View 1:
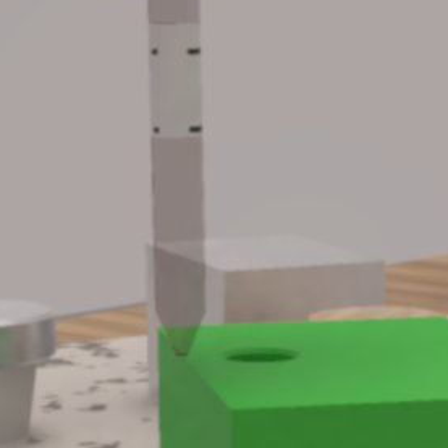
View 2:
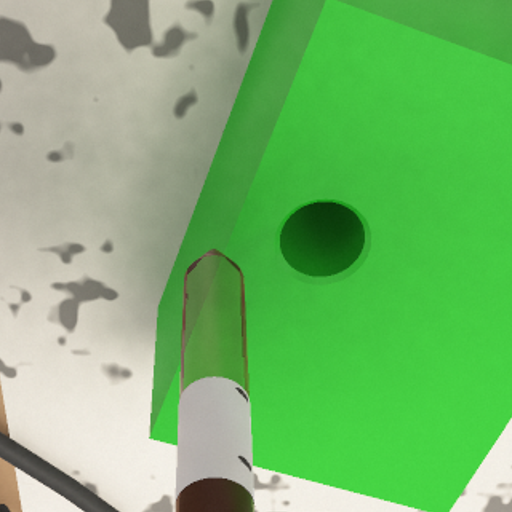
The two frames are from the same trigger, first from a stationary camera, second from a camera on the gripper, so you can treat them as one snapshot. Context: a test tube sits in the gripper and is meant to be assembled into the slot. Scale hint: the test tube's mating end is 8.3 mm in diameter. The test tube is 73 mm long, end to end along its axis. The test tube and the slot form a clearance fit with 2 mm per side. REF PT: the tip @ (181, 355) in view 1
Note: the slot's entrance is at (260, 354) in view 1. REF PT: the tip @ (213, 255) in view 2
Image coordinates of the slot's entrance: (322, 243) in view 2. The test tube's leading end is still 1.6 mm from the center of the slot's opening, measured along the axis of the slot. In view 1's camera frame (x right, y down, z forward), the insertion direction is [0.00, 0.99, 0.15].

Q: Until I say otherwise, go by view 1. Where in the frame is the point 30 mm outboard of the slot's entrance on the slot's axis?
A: (259, 176)
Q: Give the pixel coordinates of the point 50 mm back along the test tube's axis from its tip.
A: (174, 47)
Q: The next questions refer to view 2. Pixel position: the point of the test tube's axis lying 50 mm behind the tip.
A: (214, 484)
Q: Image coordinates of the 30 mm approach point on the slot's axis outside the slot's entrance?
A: (341, 366)
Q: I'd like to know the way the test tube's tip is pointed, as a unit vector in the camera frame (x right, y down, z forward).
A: [-0.01, -0.63, 0.78]
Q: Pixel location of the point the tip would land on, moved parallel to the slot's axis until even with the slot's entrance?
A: (213, 249)
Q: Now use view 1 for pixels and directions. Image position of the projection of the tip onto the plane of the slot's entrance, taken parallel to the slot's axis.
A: (181, 365)
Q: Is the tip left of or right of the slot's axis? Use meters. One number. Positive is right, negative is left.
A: -0.013
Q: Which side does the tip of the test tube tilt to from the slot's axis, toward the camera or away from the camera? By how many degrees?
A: toward, 1 degree
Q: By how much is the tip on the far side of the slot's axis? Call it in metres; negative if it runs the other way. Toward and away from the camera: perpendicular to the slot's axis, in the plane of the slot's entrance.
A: -0.008
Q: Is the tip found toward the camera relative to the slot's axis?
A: yes
